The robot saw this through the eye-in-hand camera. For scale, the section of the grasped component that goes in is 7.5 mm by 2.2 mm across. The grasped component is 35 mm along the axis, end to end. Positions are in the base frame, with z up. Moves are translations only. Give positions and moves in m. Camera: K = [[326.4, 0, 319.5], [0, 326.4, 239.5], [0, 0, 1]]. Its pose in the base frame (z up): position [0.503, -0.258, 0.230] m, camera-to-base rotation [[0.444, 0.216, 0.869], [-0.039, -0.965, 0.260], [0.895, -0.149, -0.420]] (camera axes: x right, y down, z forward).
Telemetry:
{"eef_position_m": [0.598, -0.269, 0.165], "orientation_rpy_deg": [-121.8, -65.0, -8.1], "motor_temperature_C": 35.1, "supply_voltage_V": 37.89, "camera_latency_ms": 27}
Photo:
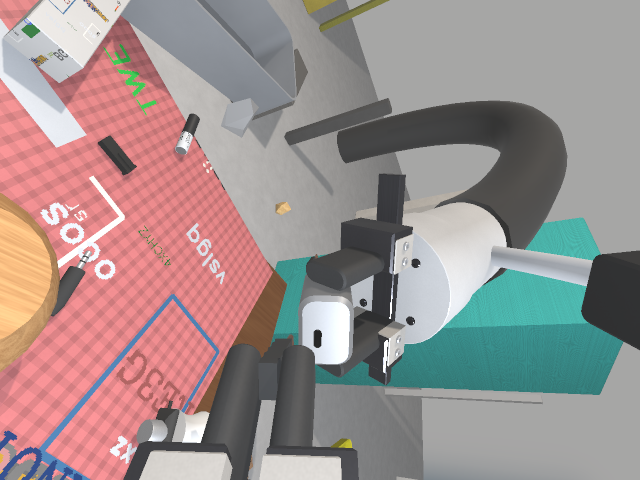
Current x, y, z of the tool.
[0.598, -0.269, 0.165]
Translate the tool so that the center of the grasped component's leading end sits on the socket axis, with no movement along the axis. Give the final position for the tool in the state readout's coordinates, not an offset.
[0.603, -0.270, 0.174]
